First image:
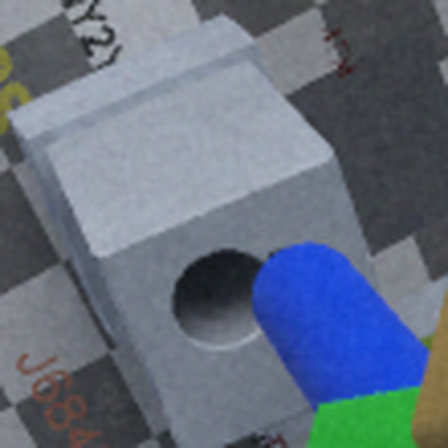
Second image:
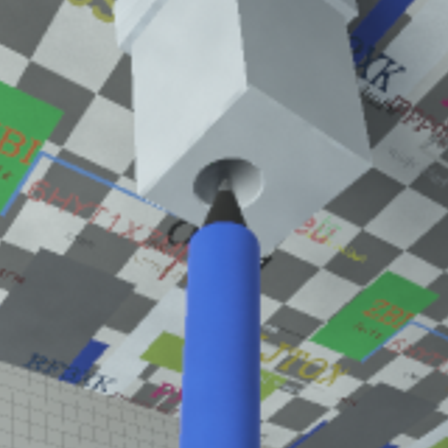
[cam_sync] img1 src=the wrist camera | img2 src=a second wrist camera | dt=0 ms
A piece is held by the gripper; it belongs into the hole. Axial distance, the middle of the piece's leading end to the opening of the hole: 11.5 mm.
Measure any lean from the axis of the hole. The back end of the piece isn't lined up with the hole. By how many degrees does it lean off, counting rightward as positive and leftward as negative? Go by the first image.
-3°

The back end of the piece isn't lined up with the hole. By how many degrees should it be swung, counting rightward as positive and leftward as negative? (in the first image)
+3°

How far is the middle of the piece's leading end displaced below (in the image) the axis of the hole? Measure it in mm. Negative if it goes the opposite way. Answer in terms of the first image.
-11.9

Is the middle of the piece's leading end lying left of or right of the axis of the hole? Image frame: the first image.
Right

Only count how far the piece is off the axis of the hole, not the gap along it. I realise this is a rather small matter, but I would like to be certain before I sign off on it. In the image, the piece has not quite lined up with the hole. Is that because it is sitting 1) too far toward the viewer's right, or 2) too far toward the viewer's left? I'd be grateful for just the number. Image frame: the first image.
1

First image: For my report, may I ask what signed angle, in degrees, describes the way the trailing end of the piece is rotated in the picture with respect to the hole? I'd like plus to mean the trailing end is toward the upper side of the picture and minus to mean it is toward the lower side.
+6°

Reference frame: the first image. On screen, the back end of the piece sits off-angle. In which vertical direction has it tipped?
Up
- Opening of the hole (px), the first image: (224, 300)
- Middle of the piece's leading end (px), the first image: (274, 254)
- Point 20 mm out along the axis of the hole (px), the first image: (255, 352)
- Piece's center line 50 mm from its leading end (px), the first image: (360, 367)
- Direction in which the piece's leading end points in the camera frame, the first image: [-0.16, -0.45, 0.88]
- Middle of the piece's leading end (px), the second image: (225, 181)
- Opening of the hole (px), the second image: (228, 185)
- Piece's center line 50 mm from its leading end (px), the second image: (221, 356)
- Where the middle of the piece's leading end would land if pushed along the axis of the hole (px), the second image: (222, 145)
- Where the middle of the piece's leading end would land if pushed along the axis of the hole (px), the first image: (255, 227)

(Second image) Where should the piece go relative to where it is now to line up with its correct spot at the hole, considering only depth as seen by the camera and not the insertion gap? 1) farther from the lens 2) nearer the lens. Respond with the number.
1
